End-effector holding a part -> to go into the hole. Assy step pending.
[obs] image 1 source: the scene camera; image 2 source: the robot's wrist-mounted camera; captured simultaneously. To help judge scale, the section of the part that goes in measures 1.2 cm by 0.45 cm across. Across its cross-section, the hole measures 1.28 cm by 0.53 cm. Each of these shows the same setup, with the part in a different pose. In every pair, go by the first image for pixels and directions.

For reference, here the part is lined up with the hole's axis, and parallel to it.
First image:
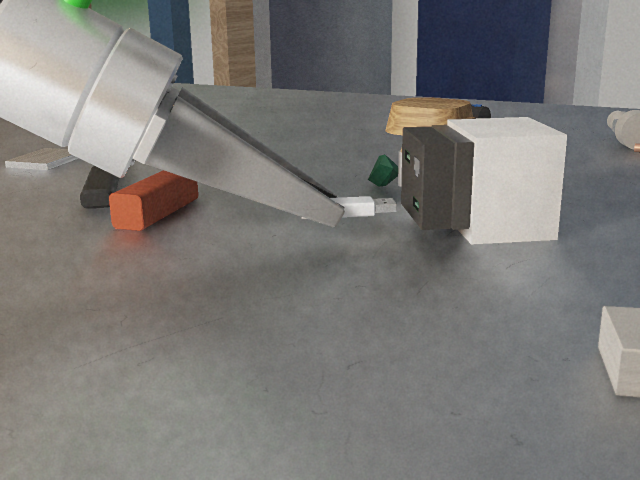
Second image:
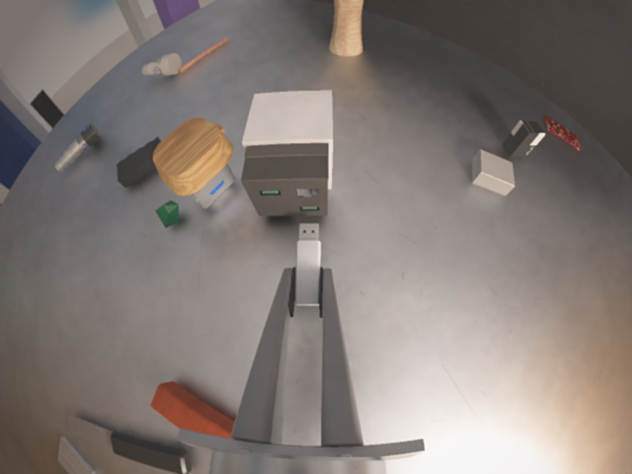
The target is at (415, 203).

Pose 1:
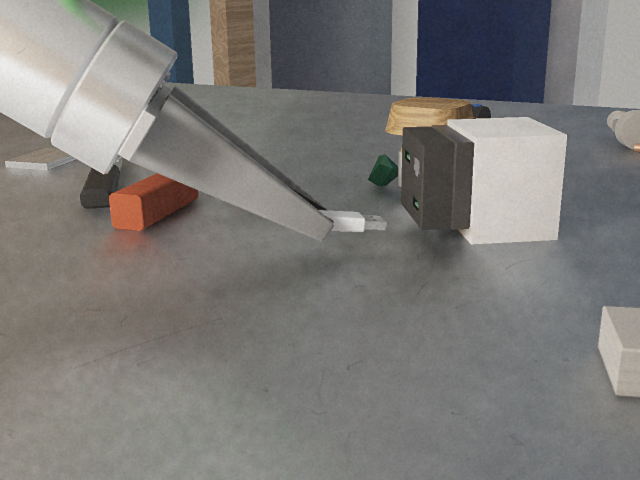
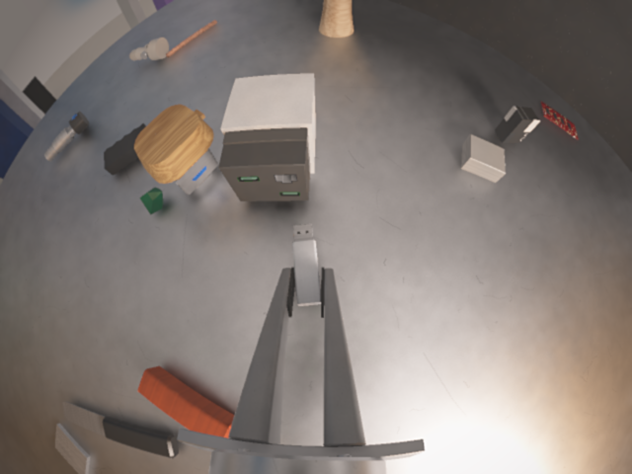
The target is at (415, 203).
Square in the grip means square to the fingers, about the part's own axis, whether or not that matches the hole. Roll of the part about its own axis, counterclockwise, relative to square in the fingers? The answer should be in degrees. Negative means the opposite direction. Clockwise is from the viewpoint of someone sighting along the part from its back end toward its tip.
0
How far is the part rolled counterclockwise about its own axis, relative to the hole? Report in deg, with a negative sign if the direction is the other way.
1
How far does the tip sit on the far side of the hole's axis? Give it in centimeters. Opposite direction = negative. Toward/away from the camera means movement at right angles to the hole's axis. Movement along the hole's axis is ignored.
-0.60
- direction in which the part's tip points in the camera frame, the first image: [0.97, 0.04, 0.25]
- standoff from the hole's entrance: 1.96 cm

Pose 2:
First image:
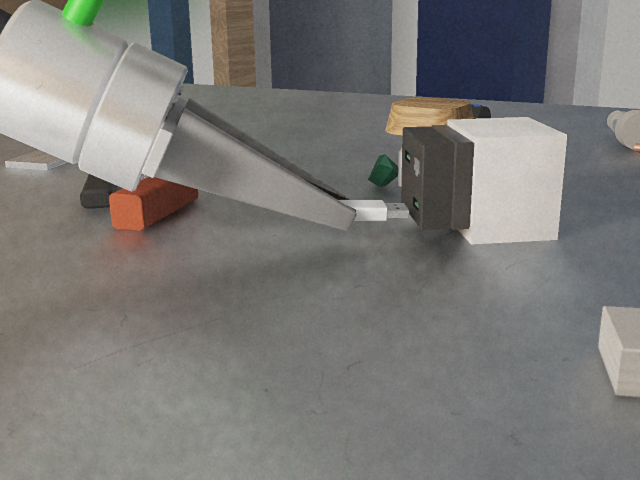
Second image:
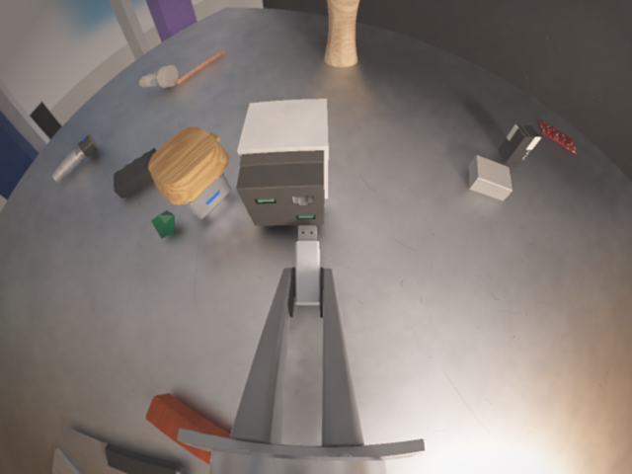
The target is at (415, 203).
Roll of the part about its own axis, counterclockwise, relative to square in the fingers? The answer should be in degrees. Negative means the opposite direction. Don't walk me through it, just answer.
-4
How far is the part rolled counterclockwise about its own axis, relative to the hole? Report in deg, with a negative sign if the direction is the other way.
-4
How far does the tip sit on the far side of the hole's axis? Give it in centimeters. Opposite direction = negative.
0.01
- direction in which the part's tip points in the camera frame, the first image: [0.99, 0.00, 0.14]
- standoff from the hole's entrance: 0.52 cm

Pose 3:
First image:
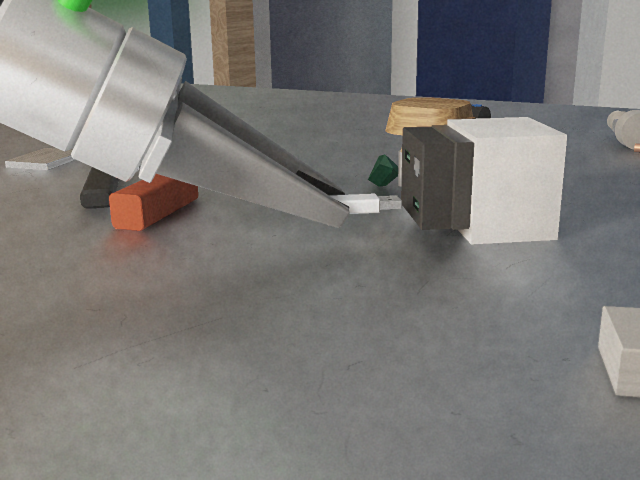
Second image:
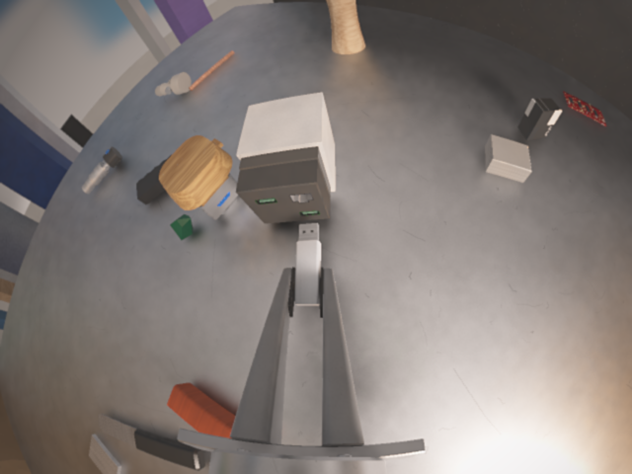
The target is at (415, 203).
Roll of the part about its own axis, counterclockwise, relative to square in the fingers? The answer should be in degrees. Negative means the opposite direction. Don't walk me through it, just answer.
11
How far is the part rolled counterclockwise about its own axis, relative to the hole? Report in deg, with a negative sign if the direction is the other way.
1
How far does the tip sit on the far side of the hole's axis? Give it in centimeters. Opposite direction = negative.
-0.07
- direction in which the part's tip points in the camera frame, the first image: [0.99, -0.05, 0.10]
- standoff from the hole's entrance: 0.90 cm

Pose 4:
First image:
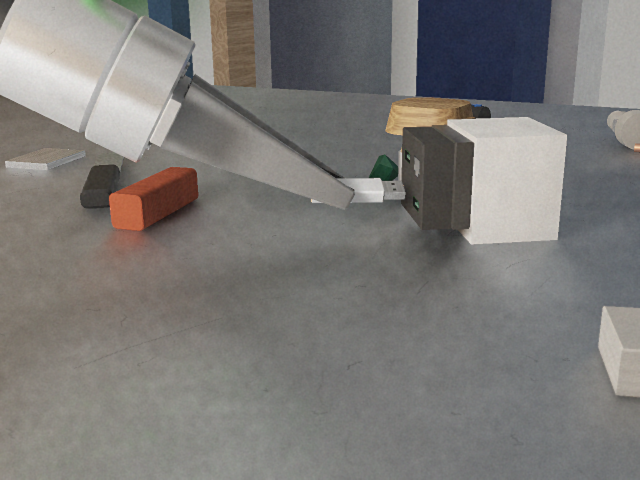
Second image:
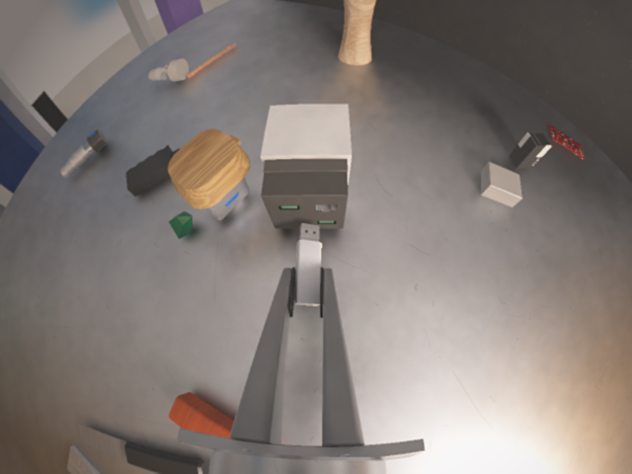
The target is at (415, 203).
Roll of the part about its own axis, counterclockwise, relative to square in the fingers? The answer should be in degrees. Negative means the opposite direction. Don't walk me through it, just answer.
-19
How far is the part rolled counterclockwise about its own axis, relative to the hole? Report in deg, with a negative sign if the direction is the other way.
-19
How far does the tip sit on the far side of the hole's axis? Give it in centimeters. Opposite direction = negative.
0.91
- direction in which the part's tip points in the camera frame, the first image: [0.99, -0.02, 0.11]
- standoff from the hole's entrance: 0.45 cm
